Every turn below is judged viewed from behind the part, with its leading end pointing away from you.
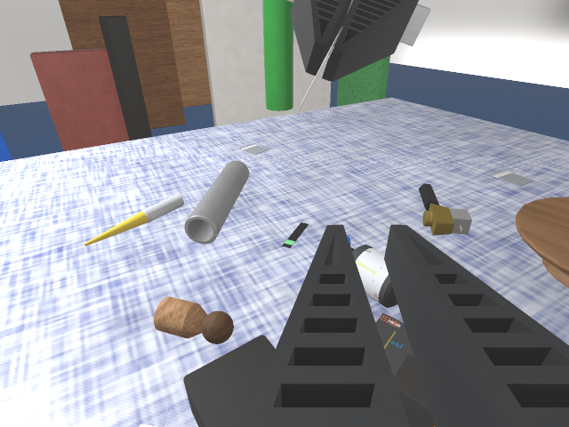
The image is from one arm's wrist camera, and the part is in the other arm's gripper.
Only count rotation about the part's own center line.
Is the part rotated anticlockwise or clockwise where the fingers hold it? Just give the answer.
Anticlockwise
